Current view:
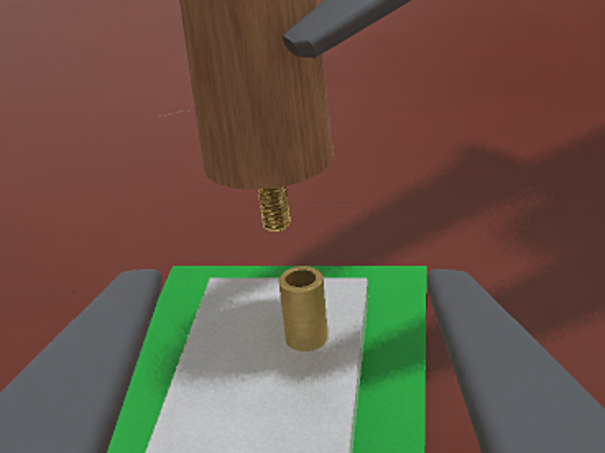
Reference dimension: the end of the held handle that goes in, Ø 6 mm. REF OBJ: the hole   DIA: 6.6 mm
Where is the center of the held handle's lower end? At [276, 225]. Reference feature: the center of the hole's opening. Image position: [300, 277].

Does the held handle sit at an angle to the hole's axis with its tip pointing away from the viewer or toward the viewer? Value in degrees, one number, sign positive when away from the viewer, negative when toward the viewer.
-1.9

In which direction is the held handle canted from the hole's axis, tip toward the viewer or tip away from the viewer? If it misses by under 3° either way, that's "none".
none

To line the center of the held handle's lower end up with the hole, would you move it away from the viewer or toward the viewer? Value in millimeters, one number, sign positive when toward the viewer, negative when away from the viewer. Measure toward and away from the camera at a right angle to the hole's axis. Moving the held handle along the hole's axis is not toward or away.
4.7

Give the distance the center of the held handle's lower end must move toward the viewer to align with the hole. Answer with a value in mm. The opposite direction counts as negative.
4.7

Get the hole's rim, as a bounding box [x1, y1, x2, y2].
[285, 269, 316, 286]

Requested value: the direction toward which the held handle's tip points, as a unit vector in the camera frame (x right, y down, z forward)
[0.10, 0.85, 0.51]

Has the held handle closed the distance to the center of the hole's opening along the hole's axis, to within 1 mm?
No

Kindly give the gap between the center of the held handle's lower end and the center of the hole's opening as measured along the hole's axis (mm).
10.8 mm

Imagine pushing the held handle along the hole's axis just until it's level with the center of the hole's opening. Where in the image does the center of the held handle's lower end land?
[281, 267]

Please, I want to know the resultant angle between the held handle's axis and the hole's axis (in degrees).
2.0°
